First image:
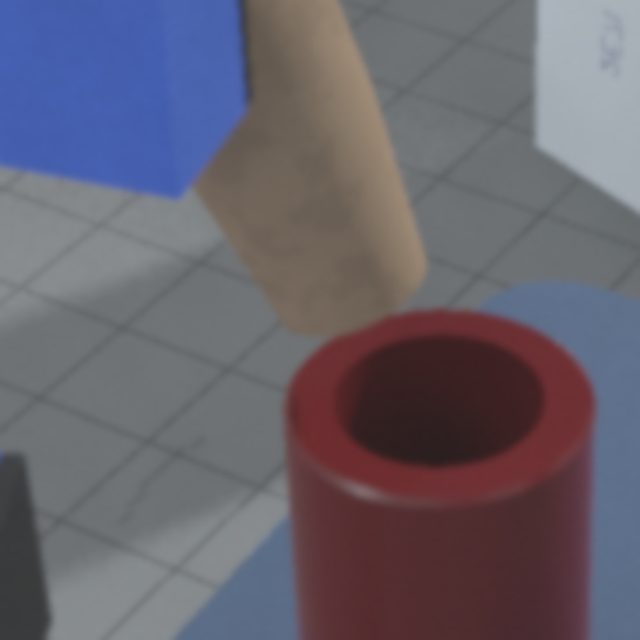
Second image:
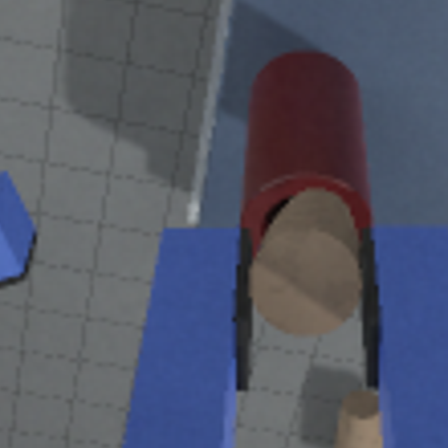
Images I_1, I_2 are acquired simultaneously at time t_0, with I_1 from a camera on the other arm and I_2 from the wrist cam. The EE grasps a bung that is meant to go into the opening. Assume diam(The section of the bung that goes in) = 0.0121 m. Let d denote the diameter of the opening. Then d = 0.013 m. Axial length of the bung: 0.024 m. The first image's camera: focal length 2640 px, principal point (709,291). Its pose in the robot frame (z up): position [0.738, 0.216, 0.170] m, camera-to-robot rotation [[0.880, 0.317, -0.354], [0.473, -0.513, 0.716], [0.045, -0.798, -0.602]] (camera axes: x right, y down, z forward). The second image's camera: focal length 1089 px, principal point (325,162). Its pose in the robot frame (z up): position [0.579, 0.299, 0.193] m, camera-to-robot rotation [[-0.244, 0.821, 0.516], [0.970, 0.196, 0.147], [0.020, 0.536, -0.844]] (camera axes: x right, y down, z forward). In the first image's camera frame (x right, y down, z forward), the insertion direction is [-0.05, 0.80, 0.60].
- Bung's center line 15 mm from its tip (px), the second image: (310,257)
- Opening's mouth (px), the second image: (306,231)
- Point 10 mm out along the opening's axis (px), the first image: (436,269)
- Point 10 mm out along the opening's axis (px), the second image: (306,275)
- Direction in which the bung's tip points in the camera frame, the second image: [0.05, -0.23, 0.97]

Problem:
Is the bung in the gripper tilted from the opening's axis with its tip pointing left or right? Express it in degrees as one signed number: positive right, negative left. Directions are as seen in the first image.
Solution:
19

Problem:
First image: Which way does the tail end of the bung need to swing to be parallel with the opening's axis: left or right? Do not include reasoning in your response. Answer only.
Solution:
Right
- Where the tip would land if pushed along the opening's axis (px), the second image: (316,196)
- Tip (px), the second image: (316,222)
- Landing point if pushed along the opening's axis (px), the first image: (356,367)

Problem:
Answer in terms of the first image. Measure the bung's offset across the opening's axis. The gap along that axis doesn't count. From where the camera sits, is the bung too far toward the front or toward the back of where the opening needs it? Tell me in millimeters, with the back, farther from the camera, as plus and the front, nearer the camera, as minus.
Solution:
+3.5 mm

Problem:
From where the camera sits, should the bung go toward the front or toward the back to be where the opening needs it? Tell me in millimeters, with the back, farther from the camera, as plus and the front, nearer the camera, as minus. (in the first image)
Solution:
-3.5 mm

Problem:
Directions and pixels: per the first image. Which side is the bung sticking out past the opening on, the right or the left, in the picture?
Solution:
left

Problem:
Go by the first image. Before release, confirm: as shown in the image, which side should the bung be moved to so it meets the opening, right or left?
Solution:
Right
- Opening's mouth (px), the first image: (439,399)
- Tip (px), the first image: (352,287)
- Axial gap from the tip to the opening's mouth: 6.3 mm

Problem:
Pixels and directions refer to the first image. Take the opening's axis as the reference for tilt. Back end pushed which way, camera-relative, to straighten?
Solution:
Toward the camera.

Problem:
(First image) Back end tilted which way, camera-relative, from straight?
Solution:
Away from the camera.
